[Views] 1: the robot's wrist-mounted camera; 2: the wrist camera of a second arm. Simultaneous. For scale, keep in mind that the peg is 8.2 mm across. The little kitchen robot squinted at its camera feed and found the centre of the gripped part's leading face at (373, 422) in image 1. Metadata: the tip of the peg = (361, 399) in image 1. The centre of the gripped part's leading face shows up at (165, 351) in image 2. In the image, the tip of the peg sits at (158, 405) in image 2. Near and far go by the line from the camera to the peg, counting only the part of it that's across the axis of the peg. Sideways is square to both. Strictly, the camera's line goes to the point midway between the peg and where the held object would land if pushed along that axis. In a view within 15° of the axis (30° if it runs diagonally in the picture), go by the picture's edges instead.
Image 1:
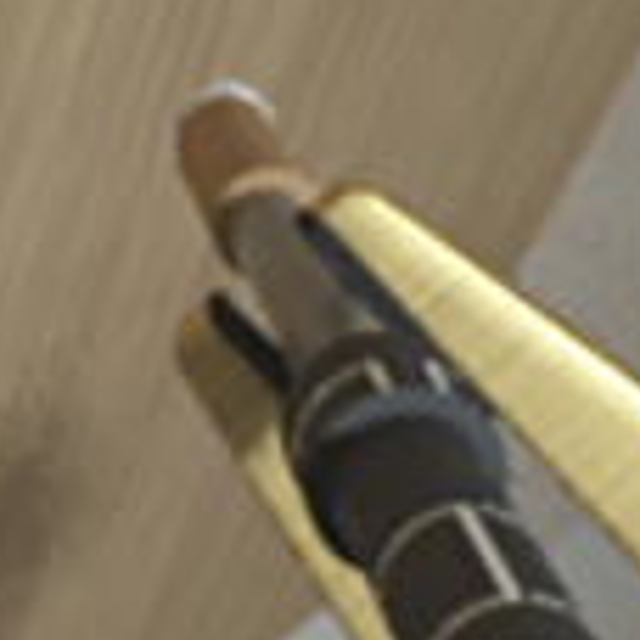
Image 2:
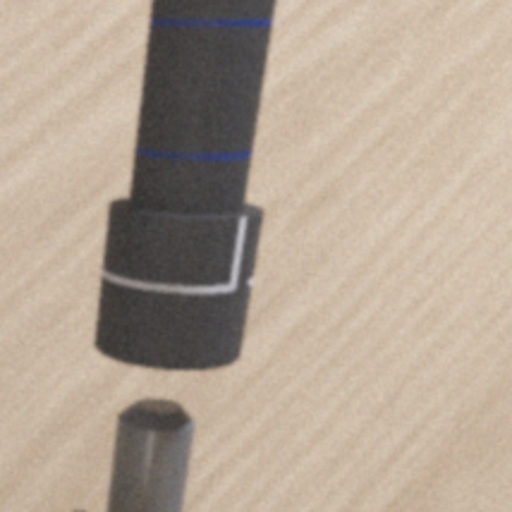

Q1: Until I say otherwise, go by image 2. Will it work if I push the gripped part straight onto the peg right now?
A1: Yes. It's lined up and straight, so guide it straight on.
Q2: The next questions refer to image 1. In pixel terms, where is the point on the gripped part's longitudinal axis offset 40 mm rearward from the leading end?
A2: (475, 612)
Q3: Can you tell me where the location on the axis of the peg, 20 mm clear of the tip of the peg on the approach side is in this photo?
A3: (405, 480)
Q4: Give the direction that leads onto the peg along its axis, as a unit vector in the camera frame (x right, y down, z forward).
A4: [-0.01, -0.43, 0.90]
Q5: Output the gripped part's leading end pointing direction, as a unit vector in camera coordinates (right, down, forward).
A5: [-0.01, -0.43, 0.90]
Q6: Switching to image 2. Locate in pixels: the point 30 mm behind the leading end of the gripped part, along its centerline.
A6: (207, 43)
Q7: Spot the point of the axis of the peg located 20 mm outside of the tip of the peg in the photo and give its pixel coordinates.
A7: (184, 215)
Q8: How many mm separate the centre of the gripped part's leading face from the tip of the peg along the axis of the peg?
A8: 5.9 mm
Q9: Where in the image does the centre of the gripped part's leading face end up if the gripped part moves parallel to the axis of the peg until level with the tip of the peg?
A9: (158, 405)
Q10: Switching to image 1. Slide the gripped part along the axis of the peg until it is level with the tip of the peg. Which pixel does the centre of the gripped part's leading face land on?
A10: (361, 399)
